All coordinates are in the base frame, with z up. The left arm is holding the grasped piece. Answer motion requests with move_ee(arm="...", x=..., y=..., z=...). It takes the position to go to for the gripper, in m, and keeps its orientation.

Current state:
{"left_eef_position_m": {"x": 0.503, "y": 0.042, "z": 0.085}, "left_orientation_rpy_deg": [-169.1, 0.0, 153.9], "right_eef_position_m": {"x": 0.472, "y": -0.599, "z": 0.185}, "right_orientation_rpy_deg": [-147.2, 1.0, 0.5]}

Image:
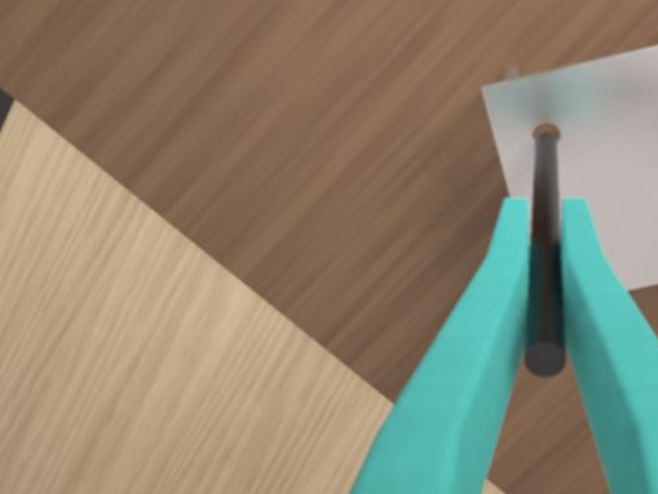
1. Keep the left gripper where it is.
move_ee(arm="left", x=0.503, y=0.042, z=0.085)
